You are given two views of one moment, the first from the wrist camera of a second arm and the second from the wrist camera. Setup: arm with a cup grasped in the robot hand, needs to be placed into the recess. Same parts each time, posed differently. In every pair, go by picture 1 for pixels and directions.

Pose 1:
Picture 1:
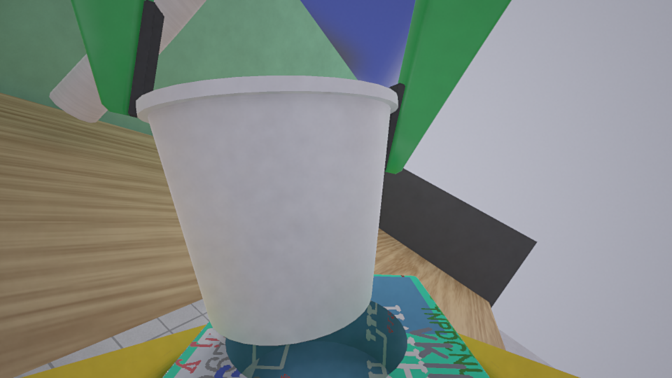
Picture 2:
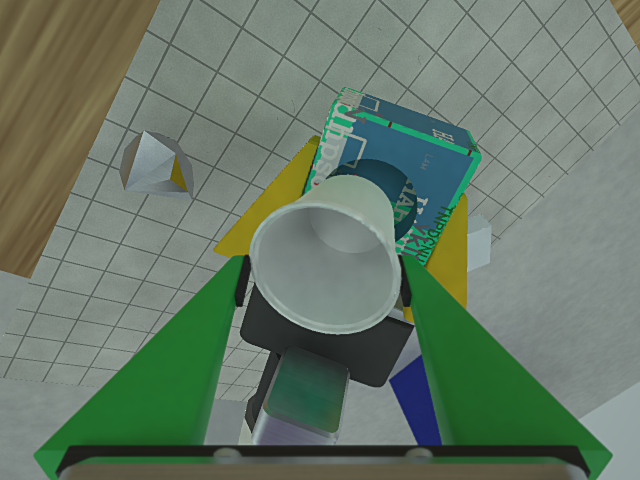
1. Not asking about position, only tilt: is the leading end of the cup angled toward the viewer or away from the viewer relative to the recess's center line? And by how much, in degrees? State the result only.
away, 2 deg
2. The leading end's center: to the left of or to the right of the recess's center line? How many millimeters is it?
left, 6.2 mm
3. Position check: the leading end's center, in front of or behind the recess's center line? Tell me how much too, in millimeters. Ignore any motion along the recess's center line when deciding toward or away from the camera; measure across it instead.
in front, 1.9 mm
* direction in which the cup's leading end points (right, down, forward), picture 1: [0.06, 0.99, 0.11]

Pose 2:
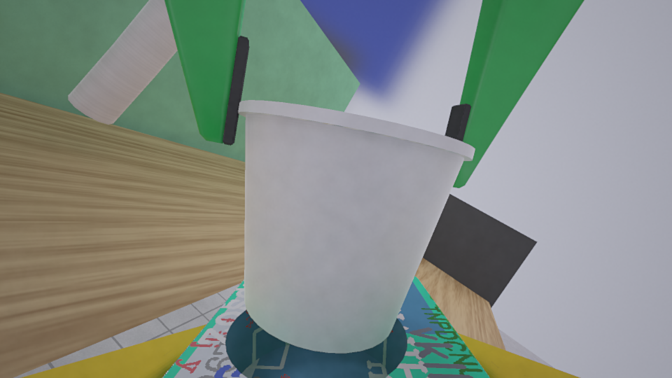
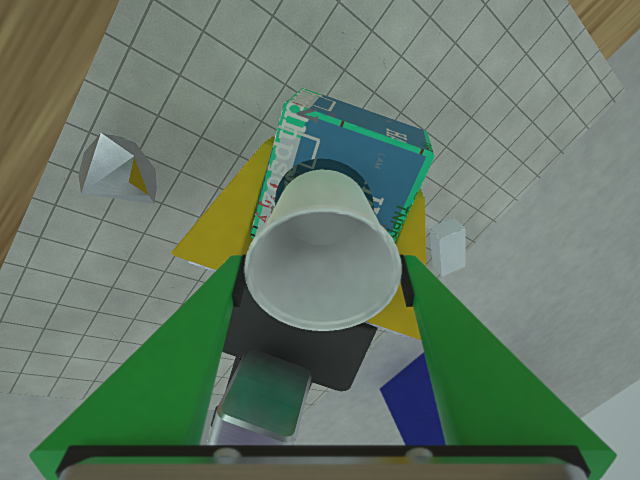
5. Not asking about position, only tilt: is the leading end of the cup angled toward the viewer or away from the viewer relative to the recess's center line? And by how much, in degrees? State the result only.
away, 3 deg
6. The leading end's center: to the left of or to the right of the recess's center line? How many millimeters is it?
right, 0.3 mm
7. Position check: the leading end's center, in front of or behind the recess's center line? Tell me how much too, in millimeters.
behind, 1.4 mm
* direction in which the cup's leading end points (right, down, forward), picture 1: [-0.20, 0.97, 0.12]

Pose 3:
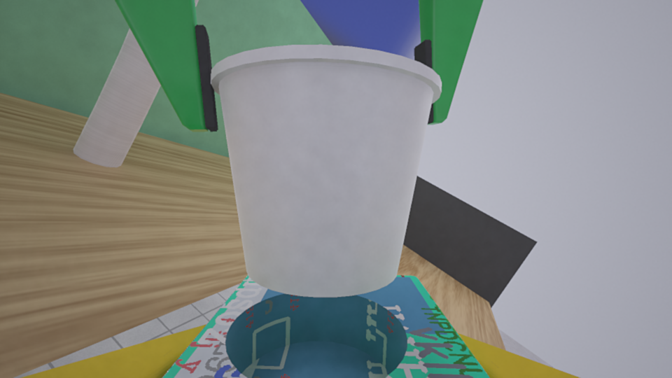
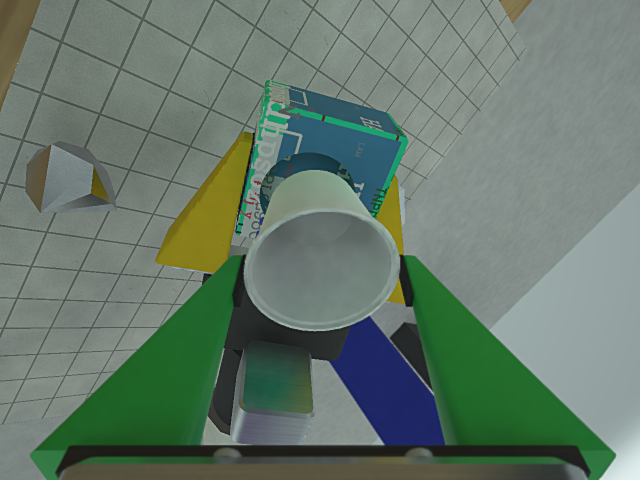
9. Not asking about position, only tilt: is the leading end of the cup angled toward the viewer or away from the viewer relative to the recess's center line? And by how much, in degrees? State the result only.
0 deg
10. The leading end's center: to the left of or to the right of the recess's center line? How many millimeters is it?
right, 0.7 mm
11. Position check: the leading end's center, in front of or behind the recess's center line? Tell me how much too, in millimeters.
behind, 2.3 mm
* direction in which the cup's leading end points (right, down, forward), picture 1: [-0.03, 1.00, 0.07]
